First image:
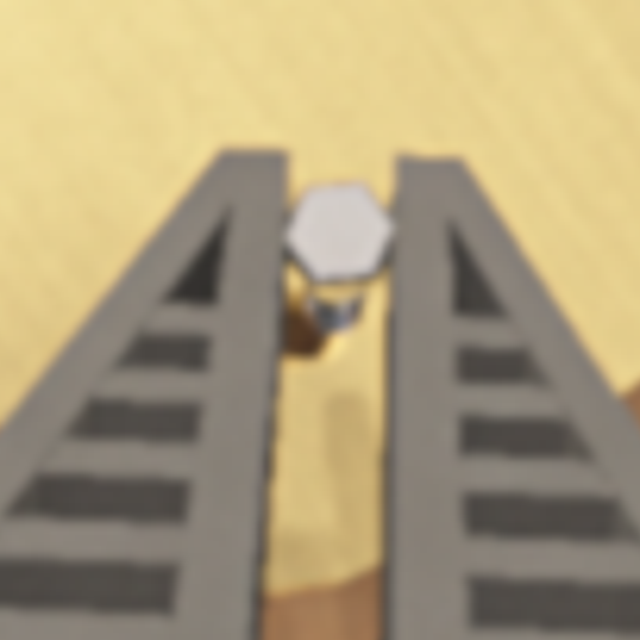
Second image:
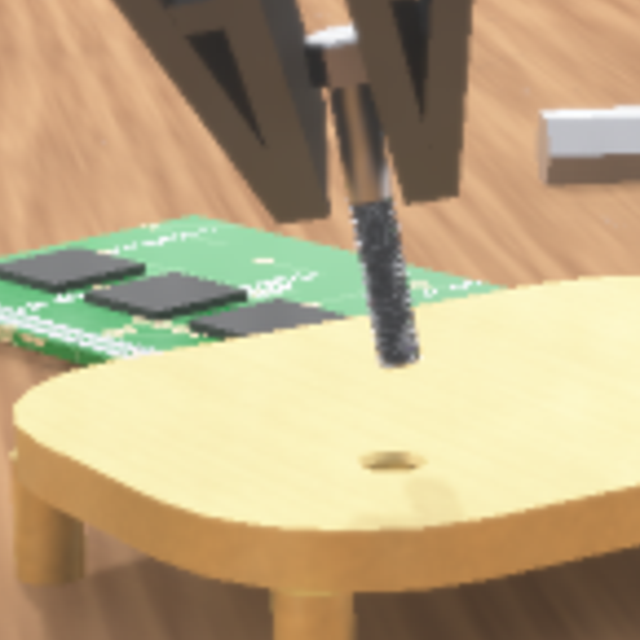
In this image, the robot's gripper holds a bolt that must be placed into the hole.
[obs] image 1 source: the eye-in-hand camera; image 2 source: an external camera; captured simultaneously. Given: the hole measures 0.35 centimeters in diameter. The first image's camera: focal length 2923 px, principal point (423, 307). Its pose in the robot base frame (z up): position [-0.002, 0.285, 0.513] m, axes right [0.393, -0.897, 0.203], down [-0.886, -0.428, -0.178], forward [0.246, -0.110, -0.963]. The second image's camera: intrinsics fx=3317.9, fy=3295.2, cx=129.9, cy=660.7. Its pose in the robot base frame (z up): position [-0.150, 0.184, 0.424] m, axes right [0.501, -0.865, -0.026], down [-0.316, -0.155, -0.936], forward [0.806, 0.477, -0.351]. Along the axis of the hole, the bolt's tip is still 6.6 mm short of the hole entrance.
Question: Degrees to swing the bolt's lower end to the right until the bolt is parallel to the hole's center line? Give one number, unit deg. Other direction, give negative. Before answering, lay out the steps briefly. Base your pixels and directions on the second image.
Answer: Lower end at (399, 362)
20 mm back along its center line: (345, 54)
If it were straight, that would be at (400, 47)
The difference has a component of 55.0 px to the left
At about 16.4 px/mm, that's 55.0 / 16.4 = 3.4 mm
Its top leans asin(3.4 / 20) = 10° that way, so its lower end points to the right
=> -10
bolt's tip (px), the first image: (335, 308)
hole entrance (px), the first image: (304, 328)
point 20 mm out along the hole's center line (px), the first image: (375, 256)
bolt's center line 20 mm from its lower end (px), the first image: (339, 236)
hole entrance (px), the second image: (391, 461)
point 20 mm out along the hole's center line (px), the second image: (392, 154)
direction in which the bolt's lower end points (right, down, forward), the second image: [0.19, 0.92, 0.35]
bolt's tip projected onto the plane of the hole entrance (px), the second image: (399, 461)
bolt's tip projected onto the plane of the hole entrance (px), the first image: (314, 330)

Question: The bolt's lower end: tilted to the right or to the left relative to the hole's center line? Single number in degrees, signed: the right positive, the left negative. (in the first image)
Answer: +10

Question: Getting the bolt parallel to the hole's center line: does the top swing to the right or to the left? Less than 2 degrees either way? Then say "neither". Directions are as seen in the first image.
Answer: right
